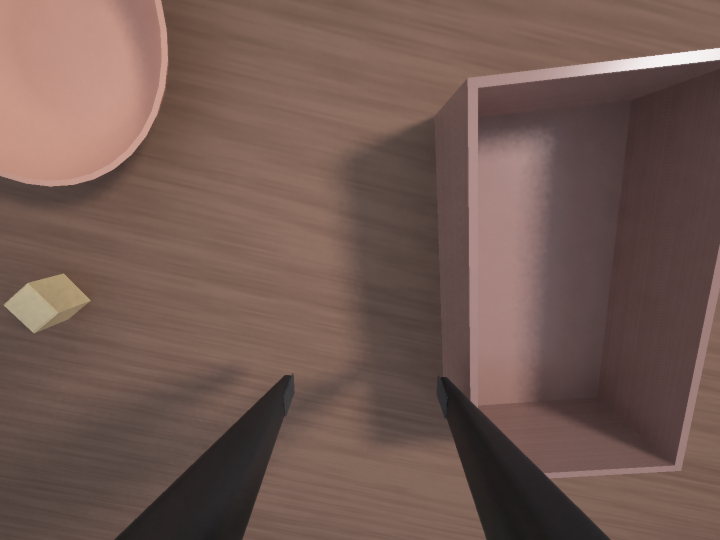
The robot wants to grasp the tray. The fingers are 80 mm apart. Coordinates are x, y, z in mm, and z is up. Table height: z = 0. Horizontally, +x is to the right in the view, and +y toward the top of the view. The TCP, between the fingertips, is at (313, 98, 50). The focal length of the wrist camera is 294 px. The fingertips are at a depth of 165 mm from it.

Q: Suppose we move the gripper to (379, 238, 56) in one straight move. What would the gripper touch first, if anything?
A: The tray

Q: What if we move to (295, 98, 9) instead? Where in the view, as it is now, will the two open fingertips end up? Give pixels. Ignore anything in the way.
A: (283, 346) and (398, 347)

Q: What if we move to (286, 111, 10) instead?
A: (267, 329) and (384, 330)

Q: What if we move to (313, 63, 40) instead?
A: (300, 422) and (429, 424)

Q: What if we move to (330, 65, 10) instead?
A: (333, 388) and (445, 390)
